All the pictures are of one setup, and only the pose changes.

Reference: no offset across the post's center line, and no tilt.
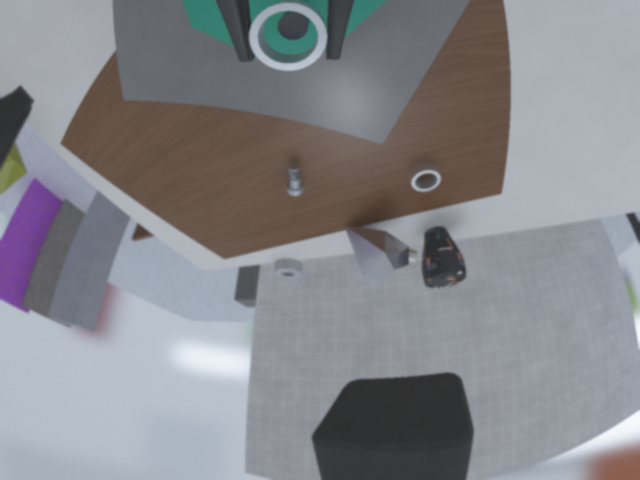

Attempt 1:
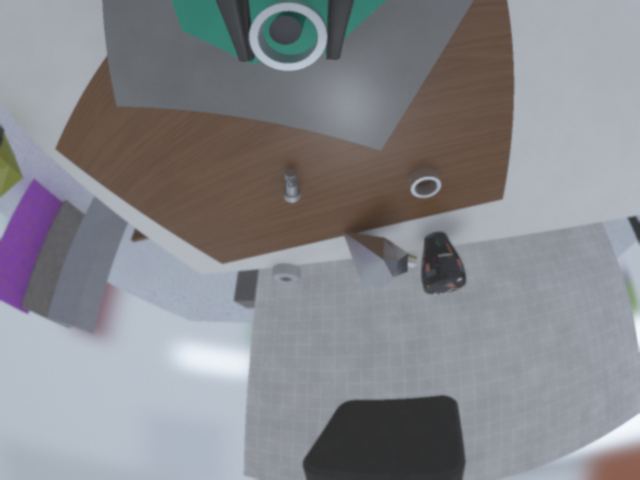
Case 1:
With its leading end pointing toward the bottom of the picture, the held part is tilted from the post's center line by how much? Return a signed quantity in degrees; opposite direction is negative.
0
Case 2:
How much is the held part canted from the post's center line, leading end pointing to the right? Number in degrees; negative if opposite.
0
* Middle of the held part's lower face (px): [290, 31]
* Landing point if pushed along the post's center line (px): [290, 30]
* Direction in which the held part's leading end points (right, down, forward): [0.03, -0.87, 0.50]

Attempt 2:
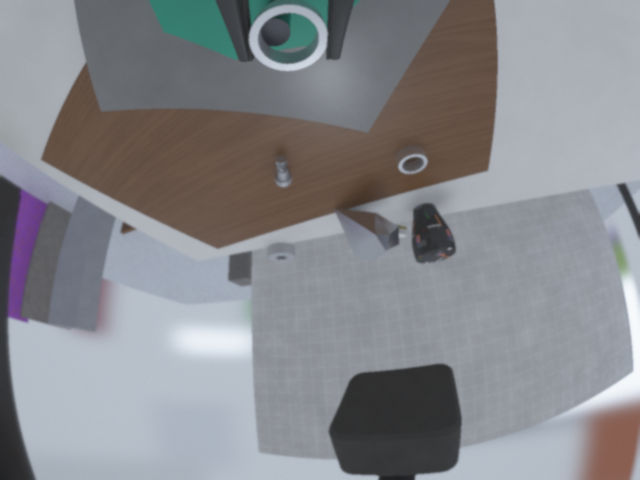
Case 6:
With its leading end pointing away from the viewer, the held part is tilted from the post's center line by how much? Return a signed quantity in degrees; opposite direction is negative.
0
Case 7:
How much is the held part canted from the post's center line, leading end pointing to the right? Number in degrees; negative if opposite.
0
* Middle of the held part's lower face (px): [288, 29]
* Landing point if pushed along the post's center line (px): [288, 29]
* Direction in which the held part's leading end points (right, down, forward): [-0.06, -0.92, 0.40]
